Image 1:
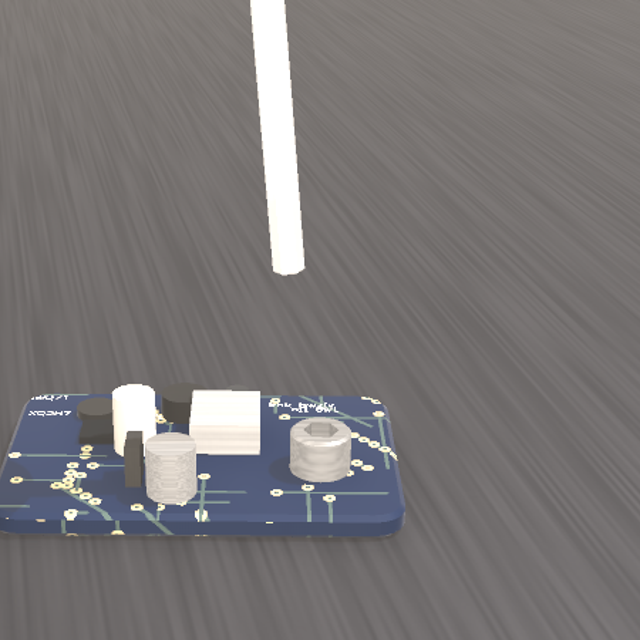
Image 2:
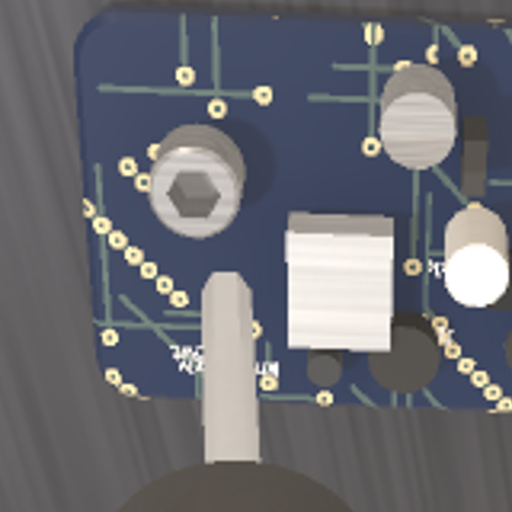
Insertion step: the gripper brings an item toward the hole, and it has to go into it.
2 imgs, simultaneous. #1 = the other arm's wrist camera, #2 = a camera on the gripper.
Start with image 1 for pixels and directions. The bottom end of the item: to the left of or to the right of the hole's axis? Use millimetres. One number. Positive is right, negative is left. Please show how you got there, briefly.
Tip at (289, 271), hole at (321, 429)
Gap along the axis ≈ 22.7 mm
Pushed straight in, it lands at (285, 435)
Its miss has a component of 35.0 px left
Scale that way ≈ 7.61 px/mm
Offset = 35.0 / 7.61 = 4.6 mm
Answer: -4.6

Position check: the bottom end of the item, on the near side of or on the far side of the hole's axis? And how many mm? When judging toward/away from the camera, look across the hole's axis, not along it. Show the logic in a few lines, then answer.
Image 1: tip at (289, 271), hole at (321, 429)
Image 2: tip at (226, 290), hole at (193, 194)
Let g be the gap along the axis, d the offset away from image 1's camera, and s the offset to the right in image 1
s ≈ -4.6 mm
In image 1 it looks 19.4 mm out along the axis: 0.89 g + 0.45 d + 0.01 s = 19.4
In image 2 it looks 6.2 mm out along the axis: 0.38 g + 0.9 d + 0.2 s = 6.2
Solving: g = 22.7 mm, d = -1.7 mm
Answer: near side, 1.7 mm

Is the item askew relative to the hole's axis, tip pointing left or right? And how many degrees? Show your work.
Tip at (289, 271)
30 mm back along its center line: (268, 19)
If it were straight, that would be at (293, 21)
The difference has a component of 25.6 px left
At about 8.78 px/mm, that's 25.6 / 8.78 = 2.9 mm
Its rear end leans asin(2.9 / 30) = 6° that way, so its tip points right
Answer: right, 6°

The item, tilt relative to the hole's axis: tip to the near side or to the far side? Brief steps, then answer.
If it were straight, the item would be seen about 70° from end-on
It's seen about 74° from end-on
Its rear end leans 74 - 70 = 4° to the far side, so its tip points to the near side
Answer: near side
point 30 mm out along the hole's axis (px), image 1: (328, 210)
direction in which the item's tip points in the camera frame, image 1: [0.08, 0.92, 0.38]
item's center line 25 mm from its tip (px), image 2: (232, 469)
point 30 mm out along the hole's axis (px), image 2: (158, 349)
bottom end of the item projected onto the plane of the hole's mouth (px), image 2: (246, 178)
